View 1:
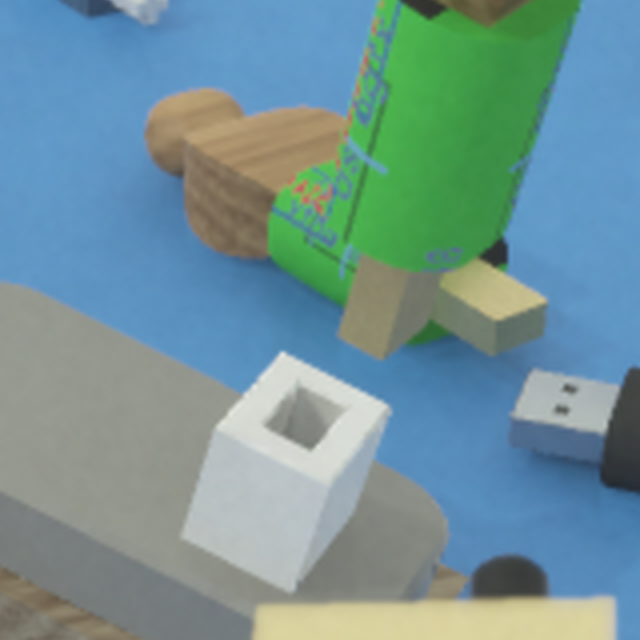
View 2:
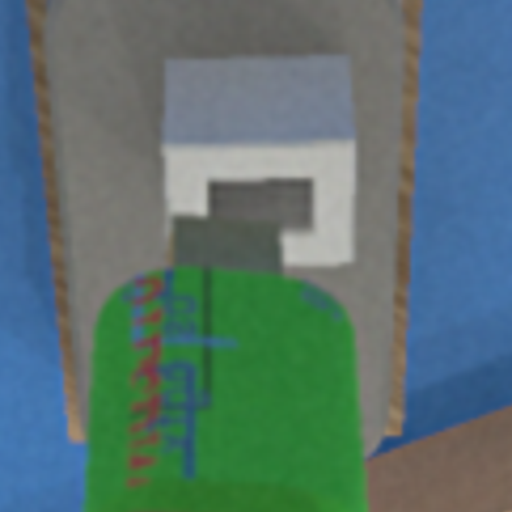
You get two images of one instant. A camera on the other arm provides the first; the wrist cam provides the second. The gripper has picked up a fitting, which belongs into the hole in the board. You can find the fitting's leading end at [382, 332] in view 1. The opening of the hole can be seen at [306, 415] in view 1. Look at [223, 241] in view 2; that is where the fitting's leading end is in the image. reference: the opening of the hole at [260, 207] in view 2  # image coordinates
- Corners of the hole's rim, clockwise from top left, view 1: [300, 381], [348, 405], [312, 449], [263, 424]
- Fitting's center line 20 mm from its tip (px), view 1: [433, 159]
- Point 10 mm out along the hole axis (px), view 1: [333, 336]
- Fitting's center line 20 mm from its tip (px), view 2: [224, 396]
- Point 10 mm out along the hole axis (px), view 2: [262, 272]
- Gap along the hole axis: 10.8 mm
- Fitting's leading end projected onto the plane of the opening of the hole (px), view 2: [222, 171]
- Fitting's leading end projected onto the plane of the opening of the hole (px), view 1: [351, 417]
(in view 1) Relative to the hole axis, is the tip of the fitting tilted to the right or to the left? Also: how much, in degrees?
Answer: 3 degrees right
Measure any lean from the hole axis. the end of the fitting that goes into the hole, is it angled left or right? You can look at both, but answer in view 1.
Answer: right
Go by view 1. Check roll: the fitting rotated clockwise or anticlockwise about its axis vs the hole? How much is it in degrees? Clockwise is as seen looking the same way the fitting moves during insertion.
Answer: 8 degrees clockwise
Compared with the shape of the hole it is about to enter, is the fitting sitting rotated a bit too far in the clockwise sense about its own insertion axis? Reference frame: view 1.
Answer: Yes
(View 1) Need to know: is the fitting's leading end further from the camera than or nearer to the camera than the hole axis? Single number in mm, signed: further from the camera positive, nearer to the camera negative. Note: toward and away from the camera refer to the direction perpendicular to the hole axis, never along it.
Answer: +2.4
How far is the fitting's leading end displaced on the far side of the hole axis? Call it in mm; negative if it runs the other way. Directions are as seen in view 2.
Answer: -3.8
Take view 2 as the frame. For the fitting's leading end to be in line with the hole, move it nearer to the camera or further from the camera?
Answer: Further
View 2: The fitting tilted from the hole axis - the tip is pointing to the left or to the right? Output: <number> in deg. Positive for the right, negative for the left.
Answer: 0
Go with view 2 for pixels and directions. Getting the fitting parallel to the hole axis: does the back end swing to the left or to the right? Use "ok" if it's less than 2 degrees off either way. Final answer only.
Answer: ok
